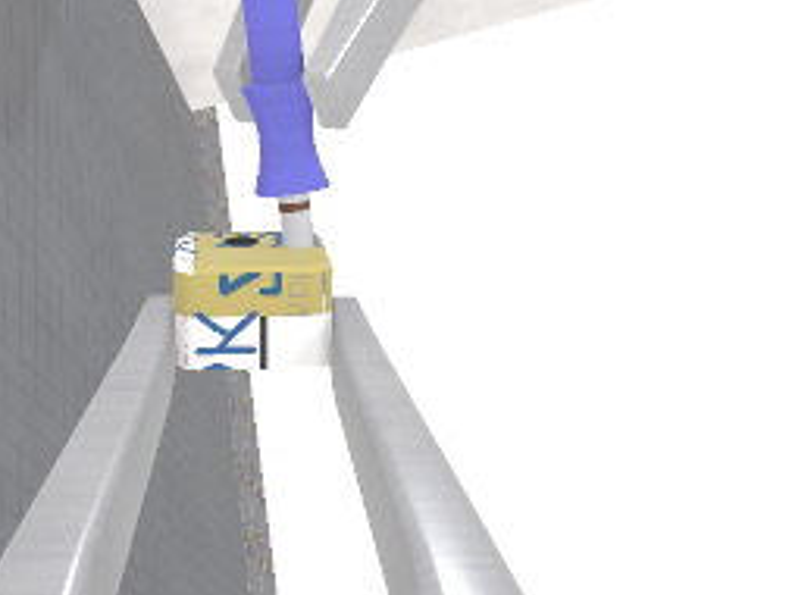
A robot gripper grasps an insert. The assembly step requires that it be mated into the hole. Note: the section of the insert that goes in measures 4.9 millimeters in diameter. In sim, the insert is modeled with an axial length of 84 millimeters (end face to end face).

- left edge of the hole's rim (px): (224, 241)
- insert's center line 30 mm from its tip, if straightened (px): (301, 46)
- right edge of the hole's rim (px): (258, 241)
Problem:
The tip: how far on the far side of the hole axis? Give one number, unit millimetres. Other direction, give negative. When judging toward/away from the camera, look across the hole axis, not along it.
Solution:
-3.9
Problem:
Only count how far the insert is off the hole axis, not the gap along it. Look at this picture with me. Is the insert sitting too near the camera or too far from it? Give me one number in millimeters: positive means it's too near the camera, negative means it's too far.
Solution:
+3.9 mm
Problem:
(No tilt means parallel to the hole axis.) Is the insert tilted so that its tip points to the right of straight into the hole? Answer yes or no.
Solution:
yes
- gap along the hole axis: 0.5 mm
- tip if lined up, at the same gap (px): (241, 238)
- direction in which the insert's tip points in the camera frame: [0.13, 0.92, 0.37]
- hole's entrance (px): (241, 241)
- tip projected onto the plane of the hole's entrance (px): (299, 247)
